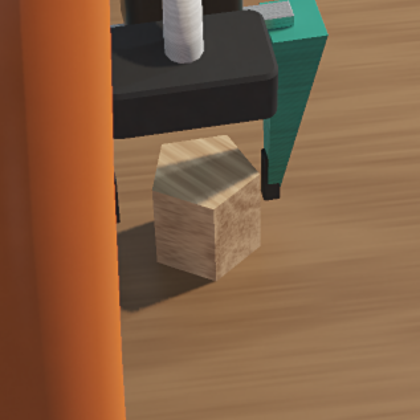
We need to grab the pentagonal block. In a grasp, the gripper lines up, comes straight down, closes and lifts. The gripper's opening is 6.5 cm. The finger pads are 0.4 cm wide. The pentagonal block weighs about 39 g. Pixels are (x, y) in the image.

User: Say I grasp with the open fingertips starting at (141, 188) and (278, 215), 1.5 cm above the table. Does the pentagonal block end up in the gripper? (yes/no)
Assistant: yes
